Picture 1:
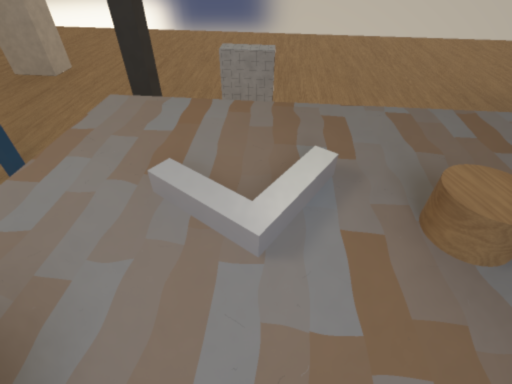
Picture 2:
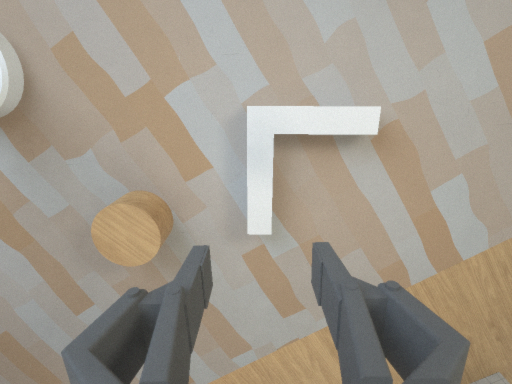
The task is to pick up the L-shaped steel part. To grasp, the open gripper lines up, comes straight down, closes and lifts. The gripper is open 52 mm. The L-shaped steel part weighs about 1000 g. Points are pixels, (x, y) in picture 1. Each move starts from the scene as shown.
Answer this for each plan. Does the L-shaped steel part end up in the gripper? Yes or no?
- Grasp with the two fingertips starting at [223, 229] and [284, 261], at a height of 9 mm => No
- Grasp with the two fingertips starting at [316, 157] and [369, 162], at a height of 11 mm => No
